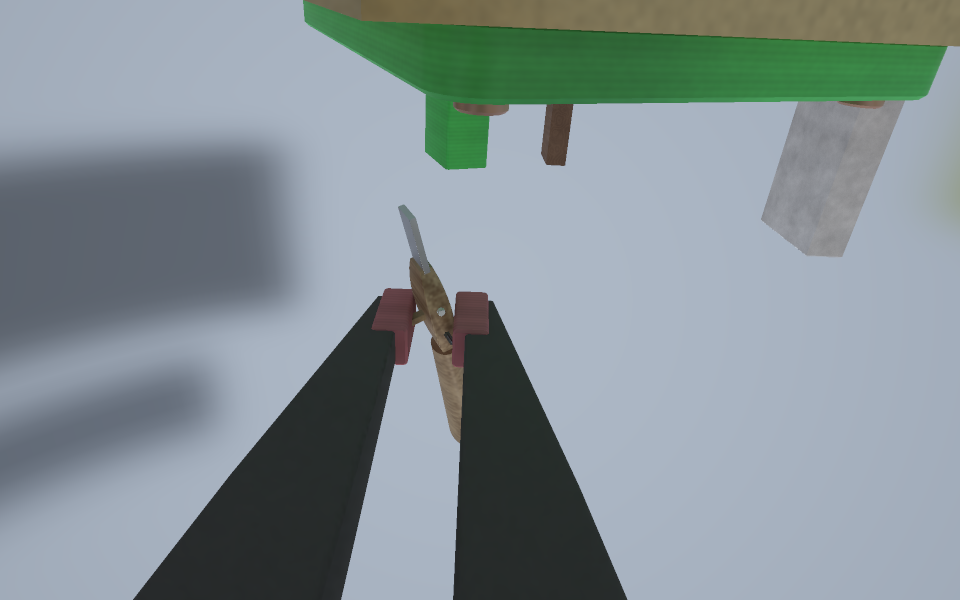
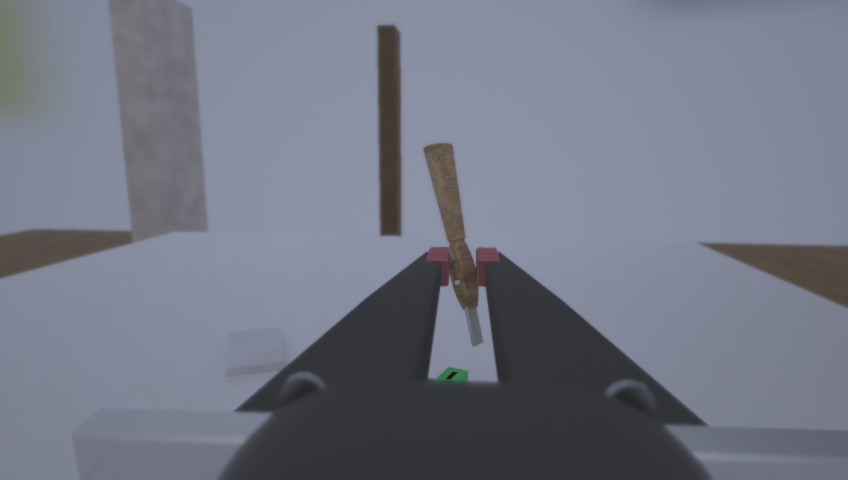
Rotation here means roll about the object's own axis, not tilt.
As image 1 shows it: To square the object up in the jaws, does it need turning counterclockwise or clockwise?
clockwise

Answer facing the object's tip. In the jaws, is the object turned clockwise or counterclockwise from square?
counterclockwise

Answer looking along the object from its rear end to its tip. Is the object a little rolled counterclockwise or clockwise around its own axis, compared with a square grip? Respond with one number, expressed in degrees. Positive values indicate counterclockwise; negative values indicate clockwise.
-28

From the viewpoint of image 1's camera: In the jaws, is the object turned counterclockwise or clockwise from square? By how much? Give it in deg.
counterclockwise, 28 deg
